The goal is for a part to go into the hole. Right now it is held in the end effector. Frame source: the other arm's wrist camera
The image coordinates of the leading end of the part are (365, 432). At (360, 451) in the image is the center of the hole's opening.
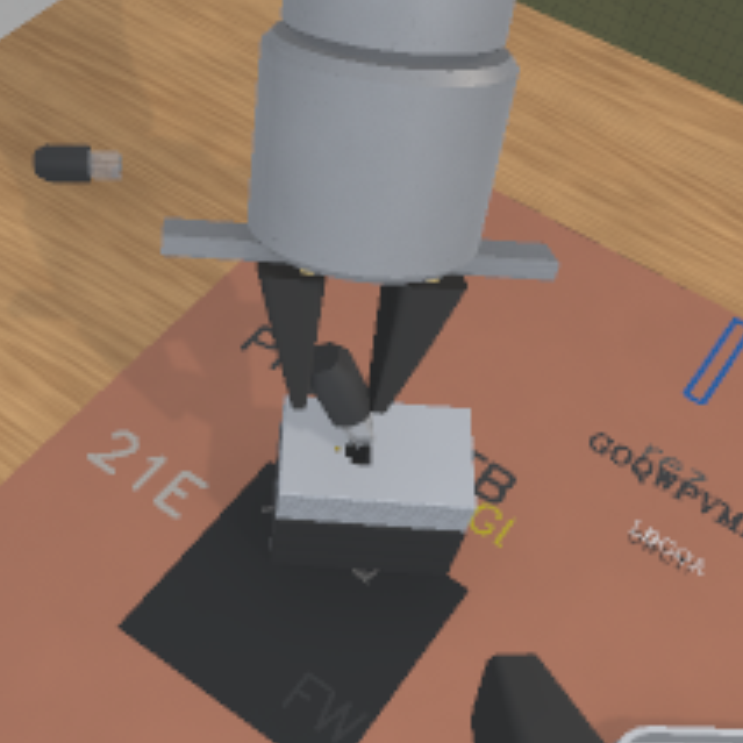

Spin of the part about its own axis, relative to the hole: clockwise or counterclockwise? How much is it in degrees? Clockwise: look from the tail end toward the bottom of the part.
Hard to tell from this view: somewhere between 1 degree clockwise and 30 degrees counterclockwise. I'd look again from closer, or from another side.
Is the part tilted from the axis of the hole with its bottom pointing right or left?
Right
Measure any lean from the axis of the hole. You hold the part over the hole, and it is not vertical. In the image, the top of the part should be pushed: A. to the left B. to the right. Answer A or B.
B
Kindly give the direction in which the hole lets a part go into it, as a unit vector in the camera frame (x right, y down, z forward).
[-0.04, 0.48, 0.88]
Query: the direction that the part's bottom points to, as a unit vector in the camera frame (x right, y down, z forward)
[0.40, 0.47, 0.79]
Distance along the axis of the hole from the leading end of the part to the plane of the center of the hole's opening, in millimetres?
10.2 mm
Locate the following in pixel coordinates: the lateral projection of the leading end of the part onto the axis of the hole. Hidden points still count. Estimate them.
(364, 434)
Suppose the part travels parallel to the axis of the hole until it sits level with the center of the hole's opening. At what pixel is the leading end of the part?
(361, 449)
